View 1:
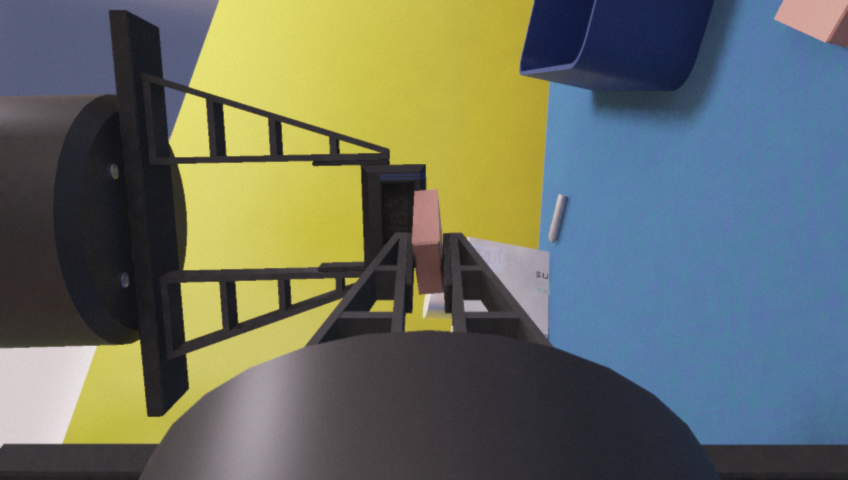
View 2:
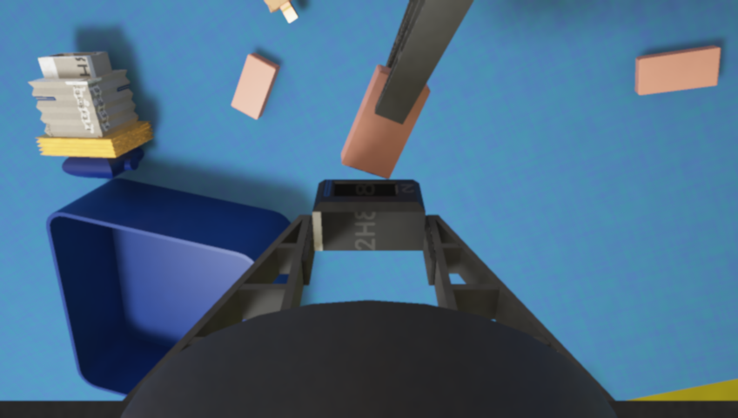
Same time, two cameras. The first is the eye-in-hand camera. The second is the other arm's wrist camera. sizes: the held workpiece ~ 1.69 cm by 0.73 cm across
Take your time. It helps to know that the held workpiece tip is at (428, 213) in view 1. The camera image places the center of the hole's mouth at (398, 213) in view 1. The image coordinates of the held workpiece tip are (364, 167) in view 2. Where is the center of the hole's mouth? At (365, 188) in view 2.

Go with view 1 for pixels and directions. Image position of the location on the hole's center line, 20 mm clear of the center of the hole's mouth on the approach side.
(398, 220)
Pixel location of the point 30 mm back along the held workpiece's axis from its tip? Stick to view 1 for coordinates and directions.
(428, 263)
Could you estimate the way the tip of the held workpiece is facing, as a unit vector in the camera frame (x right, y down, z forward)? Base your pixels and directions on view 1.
[0.01, -0.50, 0.87]
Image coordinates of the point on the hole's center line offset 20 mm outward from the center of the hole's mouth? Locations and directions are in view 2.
(364, 128)
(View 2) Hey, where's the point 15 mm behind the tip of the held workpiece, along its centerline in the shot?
(381, 128)
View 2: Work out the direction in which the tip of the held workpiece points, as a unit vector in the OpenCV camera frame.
[-0.37, 0.80, 0.48]
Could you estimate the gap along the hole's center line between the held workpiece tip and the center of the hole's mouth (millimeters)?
3.3 mm
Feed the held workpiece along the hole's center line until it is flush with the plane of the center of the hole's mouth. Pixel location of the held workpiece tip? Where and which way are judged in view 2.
(364, 176)
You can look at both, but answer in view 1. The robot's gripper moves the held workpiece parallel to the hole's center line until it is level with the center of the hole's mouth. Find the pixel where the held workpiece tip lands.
(428, 212)
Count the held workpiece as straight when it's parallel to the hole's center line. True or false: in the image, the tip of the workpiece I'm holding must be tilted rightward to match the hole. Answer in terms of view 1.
False
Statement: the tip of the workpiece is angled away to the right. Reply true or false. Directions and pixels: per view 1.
true
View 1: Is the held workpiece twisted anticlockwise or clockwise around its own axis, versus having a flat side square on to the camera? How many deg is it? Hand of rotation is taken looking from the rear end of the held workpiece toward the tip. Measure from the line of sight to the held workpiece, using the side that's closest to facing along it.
anticlockwise, 6°
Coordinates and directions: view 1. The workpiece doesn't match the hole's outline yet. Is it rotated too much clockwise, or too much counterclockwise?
It's rotated too much counterclockwise.
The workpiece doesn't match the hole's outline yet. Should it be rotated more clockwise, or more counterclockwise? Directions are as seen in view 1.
It should be rotated more clockwise.
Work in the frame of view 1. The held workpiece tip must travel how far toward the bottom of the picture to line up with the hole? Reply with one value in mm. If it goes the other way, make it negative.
0.5
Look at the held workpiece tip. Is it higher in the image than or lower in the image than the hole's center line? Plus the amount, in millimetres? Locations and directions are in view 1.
higher, 0.5 mm
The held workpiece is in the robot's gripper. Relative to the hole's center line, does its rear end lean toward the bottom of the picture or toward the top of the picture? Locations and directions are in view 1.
down
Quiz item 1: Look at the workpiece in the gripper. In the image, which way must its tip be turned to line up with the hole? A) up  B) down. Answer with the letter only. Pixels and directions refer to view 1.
B
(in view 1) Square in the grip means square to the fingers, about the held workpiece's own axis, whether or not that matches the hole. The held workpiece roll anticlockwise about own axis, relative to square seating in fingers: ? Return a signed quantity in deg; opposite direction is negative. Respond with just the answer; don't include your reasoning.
6
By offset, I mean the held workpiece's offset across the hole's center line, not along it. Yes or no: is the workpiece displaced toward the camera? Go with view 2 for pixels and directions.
No
